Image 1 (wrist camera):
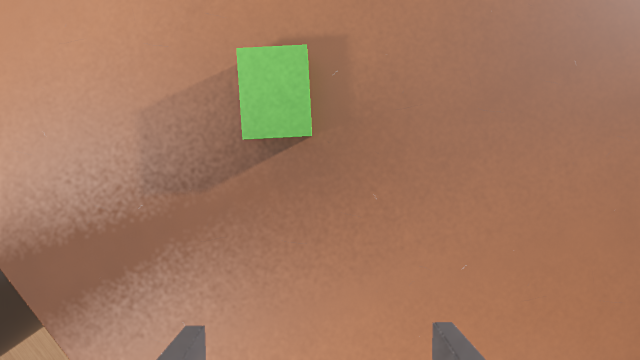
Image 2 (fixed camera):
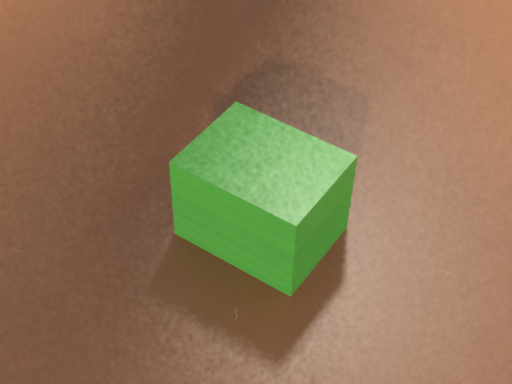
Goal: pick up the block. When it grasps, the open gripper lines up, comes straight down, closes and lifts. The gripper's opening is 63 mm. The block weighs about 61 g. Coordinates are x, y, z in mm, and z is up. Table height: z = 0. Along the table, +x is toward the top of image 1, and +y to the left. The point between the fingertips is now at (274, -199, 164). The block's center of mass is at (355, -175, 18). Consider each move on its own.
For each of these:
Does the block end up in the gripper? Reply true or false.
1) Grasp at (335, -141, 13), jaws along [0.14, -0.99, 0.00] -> false
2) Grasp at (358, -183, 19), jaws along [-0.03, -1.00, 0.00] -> true
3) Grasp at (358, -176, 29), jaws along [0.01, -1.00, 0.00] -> true
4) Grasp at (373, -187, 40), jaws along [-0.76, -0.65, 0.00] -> false
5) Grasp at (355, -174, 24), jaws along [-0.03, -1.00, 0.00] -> true
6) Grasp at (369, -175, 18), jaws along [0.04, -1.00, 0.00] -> true
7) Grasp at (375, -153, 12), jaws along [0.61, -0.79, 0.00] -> false
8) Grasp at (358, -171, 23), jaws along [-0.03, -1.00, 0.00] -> true
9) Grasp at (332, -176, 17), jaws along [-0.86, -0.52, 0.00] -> false
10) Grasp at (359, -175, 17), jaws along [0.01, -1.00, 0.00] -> true
